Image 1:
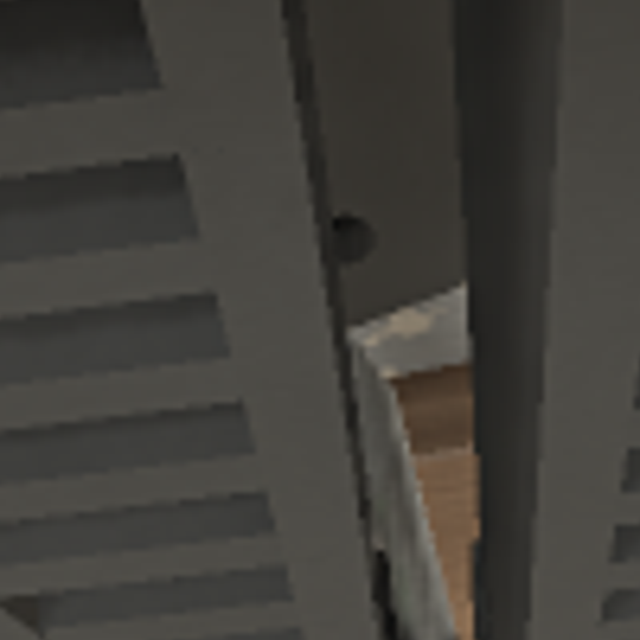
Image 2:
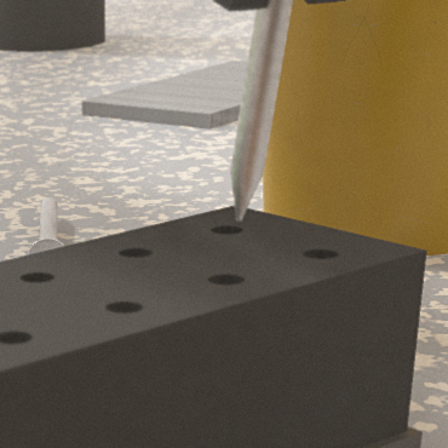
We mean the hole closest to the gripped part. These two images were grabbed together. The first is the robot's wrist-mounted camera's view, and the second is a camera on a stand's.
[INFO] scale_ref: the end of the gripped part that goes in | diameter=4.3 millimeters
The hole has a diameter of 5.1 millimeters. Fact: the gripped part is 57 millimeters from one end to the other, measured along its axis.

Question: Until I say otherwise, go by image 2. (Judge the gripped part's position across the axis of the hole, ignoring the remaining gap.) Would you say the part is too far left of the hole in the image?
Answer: No
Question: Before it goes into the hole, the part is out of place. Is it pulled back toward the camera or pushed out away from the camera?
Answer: Pulled back
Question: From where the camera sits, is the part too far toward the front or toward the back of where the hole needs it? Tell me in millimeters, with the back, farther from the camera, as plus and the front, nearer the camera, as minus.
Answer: -2.6 mm
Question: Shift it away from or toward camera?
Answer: Away
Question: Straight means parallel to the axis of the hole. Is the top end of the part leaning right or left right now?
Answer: Right
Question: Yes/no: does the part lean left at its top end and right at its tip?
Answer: no
